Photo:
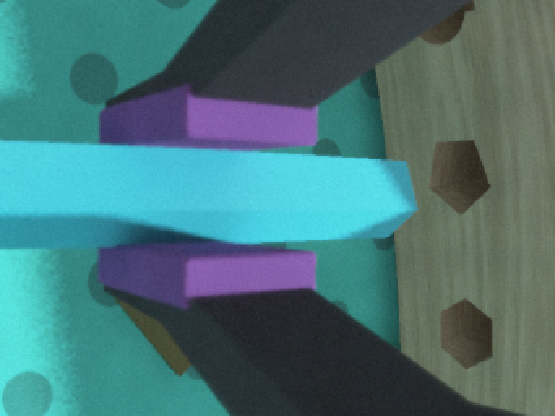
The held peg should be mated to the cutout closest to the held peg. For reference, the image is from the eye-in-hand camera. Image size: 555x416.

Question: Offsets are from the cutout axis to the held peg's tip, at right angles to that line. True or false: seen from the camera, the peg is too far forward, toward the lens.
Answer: True
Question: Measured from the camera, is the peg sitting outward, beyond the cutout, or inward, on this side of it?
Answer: Inward
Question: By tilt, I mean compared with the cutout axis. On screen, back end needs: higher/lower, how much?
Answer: Lower, 9°
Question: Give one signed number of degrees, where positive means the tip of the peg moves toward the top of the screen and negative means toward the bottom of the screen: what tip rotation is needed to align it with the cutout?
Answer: 9
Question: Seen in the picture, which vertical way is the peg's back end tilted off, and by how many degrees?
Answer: Up, 9°
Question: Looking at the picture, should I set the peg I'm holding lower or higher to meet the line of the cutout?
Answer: higher
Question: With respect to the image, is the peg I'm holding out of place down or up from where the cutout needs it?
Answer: down
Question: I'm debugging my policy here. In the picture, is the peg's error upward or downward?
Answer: Downward
